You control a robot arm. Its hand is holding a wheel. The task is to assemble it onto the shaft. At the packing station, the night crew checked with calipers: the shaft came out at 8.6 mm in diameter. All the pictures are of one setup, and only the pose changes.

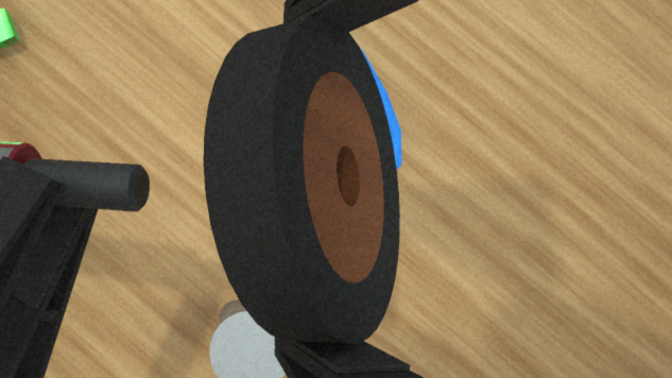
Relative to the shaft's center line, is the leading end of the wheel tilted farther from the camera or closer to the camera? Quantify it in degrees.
Farther, 16°
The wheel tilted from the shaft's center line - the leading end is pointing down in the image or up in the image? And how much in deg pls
Down, 8°
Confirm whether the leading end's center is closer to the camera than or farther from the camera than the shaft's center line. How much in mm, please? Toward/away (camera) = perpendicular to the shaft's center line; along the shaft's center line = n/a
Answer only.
0 mm
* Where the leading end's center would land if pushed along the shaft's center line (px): [144, 174]
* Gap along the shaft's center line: 25 mm

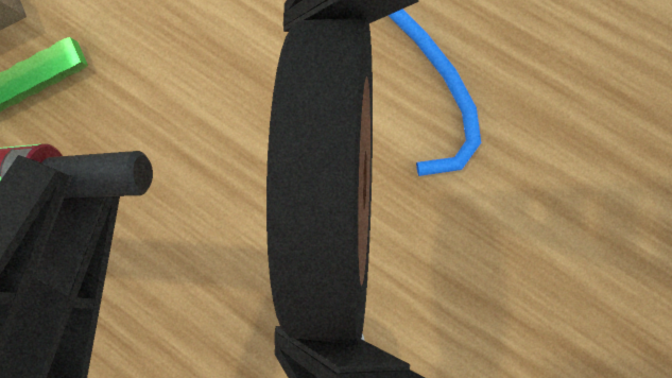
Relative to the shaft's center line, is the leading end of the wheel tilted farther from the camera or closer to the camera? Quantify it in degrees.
Closer, 12°
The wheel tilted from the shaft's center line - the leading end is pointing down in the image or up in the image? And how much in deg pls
Up, 4°
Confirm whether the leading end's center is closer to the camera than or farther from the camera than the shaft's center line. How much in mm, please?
0 mm
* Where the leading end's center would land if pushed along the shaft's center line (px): [143, 184]
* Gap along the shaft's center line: 30 mm

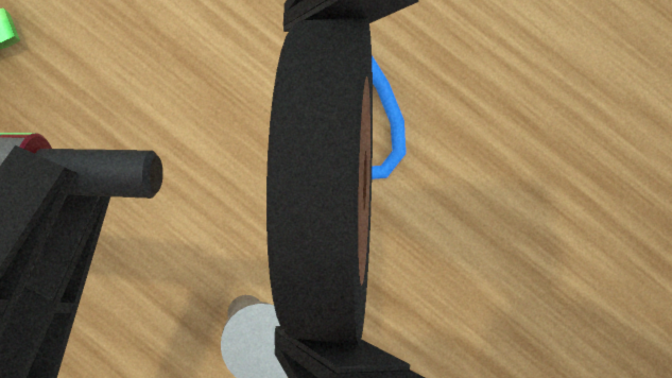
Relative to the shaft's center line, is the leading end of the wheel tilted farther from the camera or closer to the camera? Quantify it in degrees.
0°
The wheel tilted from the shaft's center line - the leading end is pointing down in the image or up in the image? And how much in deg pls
0°
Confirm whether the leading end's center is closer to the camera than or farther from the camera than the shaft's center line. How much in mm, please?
0 mm
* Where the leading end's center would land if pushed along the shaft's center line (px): [156, 174]
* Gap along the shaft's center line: 25 mm

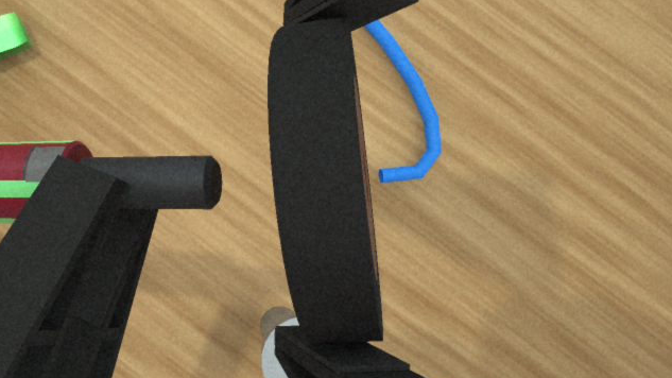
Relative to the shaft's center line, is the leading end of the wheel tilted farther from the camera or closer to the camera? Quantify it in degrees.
Closer, 1°
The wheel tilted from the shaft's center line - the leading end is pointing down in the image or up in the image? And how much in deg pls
Down, 5°
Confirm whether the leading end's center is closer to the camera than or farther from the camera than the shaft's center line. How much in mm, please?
Farther, 8 mm
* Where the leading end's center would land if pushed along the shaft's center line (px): [229, 183]
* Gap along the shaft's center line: 11 mm

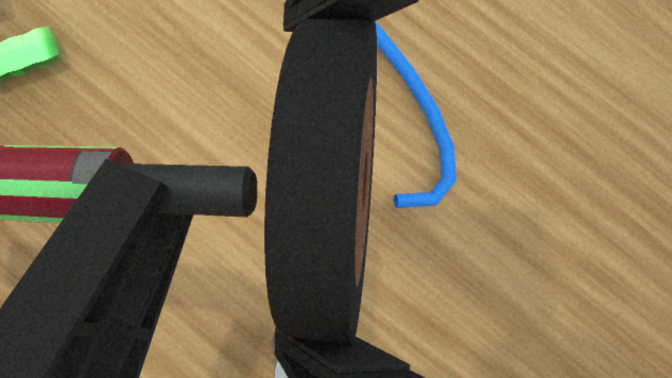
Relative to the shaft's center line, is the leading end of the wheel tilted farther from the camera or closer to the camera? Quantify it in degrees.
0°
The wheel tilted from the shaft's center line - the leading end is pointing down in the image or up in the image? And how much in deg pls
Up, 2°
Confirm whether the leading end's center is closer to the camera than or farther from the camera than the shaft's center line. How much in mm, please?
Farther, 1 mm
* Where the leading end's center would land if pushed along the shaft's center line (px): [254, 176]
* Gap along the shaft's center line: 7 mm

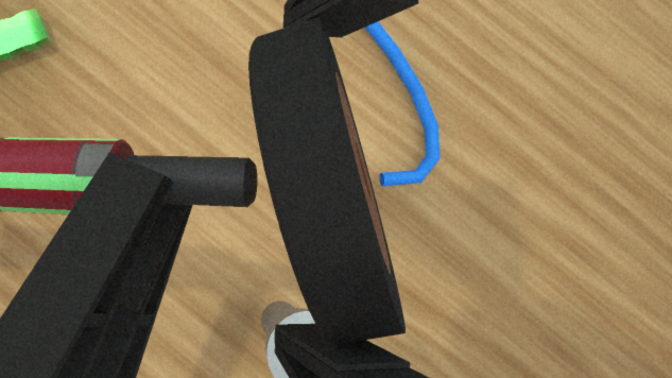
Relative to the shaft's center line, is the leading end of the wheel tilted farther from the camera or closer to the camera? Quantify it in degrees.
Farther, 1°
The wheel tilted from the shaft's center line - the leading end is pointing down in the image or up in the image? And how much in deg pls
Down, 16°
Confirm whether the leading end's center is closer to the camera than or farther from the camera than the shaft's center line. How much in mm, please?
Closer, 2 mm
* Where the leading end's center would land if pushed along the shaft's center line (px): [251, 186]
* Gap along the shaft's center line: 8 mm

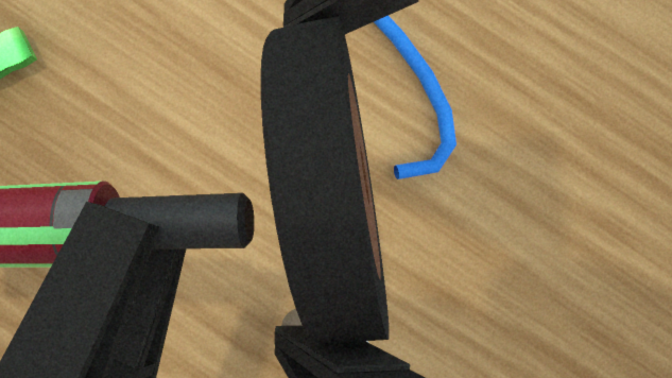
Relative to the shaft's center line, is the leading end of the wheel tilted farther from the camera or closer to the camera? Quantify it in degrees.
0°
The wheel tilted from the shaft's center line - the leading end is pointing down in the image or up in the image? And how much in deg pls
Down, 5°
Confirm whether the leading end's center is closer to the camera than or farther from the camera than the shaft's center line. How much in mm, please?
Farther, 9 mm
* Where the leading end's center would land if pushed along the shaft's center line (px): [259, 186]
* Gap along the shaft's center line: 6 mm

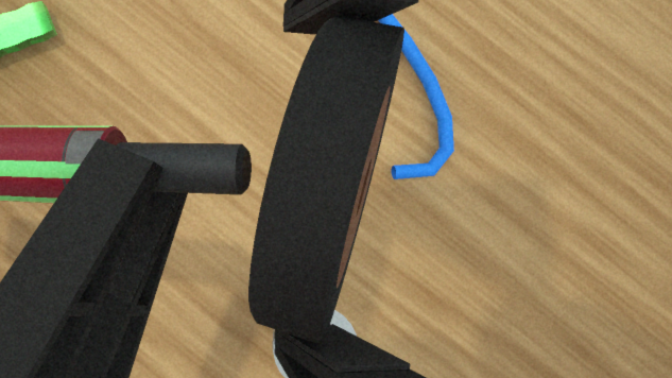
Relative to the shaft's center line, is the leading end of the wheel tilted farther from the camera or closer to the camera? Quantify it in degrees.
0°
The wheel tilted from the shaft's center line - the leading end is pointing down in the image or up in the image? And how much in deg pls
Up, 13°
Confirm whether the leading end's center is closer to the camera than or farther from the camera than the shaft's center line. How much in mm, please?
Farther, 1 mm
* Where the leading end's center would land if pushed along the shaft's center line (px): [248, 169]
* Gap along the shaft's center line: 8 mm
